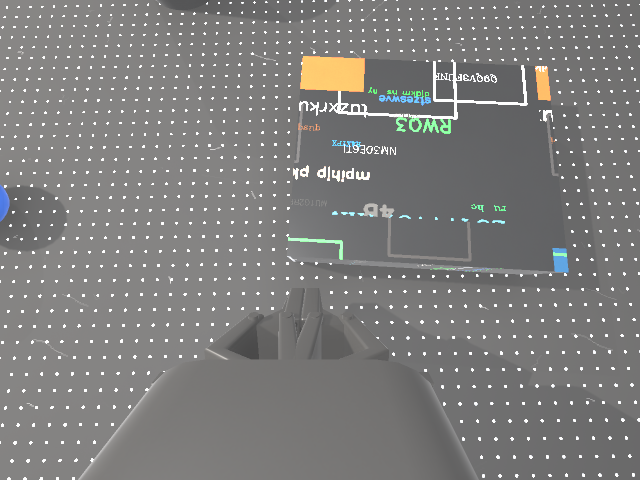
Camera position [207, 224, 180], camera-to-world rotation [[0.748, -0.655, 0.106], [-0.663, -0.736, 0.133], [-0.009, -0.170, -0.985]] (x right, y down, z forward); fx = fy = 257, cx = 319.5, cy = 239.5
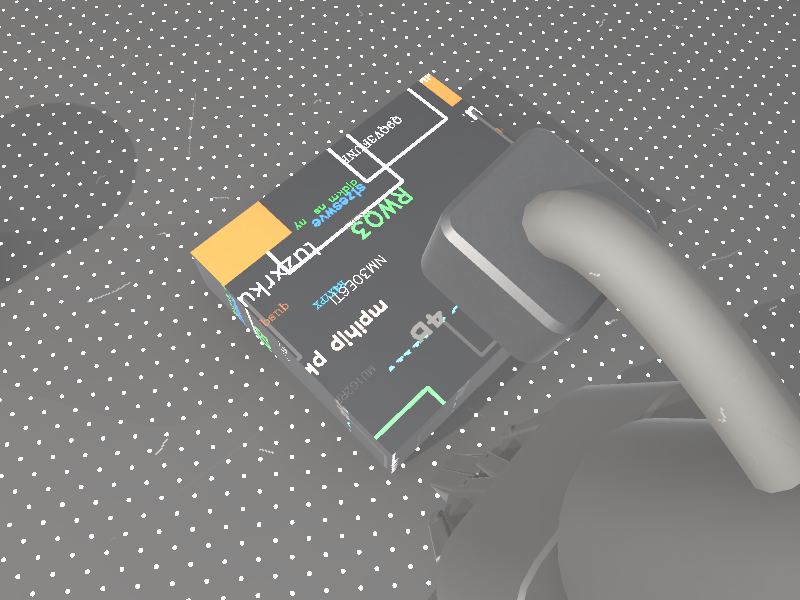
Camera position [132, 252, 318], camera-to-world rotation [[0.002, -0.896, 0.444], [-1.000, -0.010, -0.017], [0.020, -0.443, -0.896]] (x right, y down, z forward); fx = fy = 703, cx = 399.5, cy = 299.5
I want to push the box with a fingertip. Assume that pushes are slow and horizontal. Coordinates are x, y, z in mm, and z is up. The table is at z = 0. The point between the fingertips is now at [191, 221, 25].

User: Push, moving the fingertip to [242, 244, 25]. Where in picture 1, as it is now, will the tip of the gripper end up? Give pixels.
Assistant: [342, 222]

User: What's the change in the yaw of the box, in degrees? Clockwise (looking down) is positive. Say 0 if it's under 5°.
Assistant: 9
